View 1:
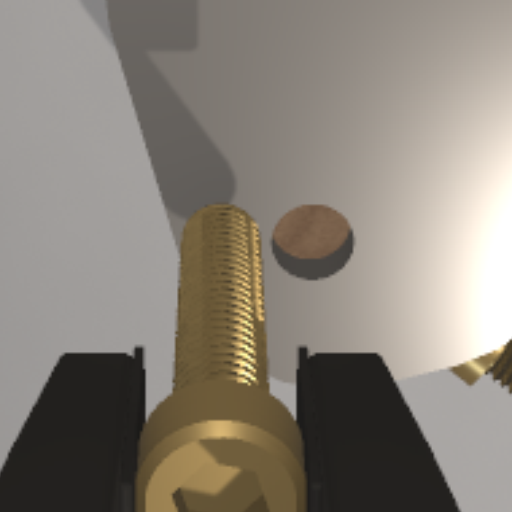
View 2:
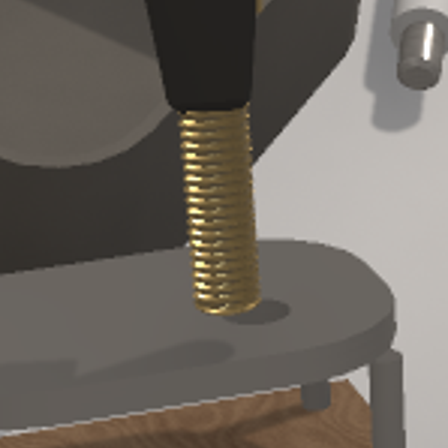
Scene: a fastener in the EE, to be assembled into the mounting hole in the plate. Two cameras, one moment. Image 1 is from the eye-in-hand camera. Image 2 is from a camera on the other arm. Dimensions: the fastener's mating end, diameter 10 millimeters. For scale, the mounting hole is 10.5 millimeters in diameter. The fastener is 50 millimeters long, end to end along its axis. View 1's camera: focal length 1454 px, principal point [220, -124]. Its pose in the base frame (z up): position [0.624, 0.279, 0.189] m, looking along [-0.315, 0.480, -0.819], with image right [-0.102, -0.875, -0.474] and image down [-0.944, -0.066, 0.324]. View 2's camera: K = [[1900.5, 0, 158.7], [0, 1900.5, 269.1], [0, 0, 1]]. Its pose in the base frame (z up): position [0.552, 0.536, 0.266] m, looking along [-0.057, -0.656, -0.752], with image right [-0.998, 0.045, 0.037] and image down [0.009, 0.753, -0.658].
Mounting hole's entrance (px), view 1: [312, 242]
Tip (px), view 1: [220, 238]
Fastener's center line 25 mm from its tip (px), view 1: [220, 350]
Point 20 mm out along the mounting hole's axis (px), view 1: [323, 325]
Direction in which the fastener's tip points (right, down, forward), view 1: [0.00, -0.23, 0.97]
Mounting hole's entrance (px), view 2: [255, 311]
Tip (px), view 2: [227, 303]
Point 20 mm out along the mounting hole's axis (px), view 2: [247, 185]
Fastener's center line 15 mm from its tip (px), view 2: [220, 204]
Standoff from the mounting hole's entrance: 6.1 mm
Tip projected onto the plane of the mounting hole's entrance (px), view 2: [230, 342]
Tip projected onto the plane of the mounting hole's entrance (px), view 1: [220, 215]

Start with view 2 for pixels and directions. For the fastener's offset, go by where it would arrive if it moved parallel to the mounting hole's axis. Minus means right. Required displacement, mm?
-4.0 mm

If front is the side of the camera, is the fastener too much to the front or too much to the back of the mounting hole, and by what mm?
Too much to the front, 11.5 mm.
